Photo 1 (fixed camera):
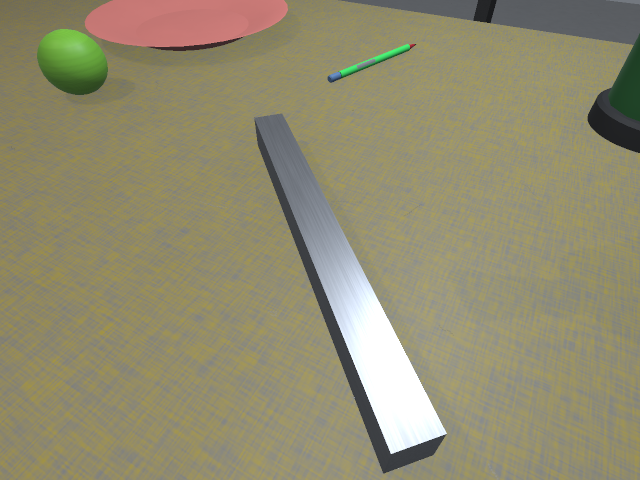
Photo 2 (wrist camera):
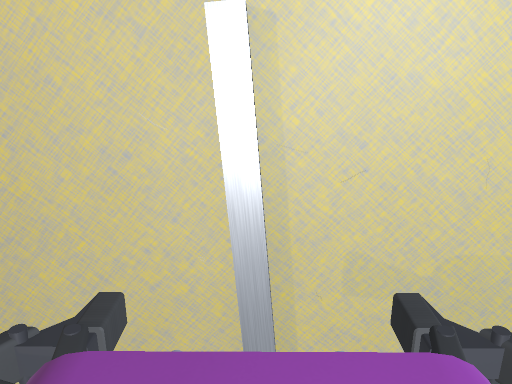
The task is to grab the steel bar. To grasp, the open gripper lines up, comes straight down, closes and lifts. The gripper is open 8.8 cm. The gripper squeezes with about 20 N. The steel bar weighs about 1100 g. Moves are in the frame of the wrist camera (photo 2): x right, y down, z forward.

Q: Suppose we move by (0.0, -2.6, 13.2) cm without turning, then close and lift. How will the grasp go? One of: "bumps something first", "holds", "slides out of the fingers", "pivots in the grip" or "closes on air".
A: holds

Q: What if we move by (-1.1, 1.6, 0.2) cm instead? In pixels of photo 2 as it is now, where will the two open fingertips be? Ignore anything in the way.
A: (94, 353) and (355, 354)

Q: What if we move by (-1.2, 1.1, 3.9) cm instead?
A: (127, 308) and (333, 309)

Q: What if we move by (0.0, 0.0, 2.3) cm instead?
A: (144, 291) and (371, 292)

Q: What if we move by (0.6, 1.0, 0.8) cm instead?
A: (151, 330) and (402, 331)

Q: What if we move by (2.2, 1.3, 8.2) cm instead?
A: (216, 289) and (382, 290)

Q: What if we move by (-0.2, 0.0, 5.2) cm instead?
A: (157, 276) and (349, 277)

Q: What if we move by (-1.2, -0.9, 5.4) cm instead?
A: (136, 257) and (326, 257)

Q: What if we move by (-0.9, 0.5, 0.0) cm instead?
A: (100, 324) and (365, 325)
